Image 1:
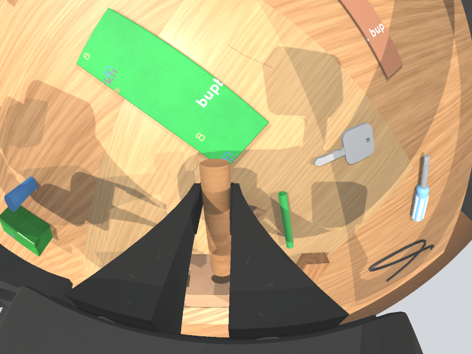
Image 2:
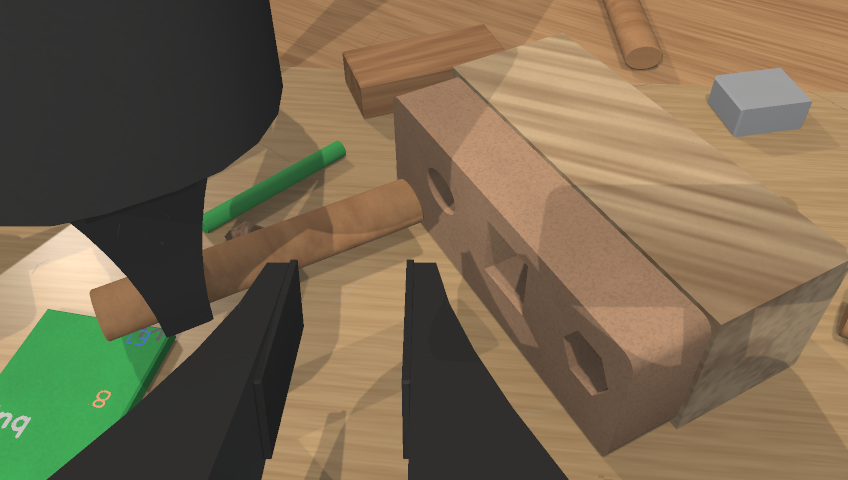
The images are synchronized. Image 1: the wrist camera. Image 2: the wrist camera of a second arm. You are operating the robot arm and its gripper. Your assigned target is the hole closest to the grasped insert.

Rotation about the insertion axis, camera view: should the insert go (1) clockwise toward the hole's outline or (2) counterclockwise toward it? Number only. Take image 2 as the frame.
2
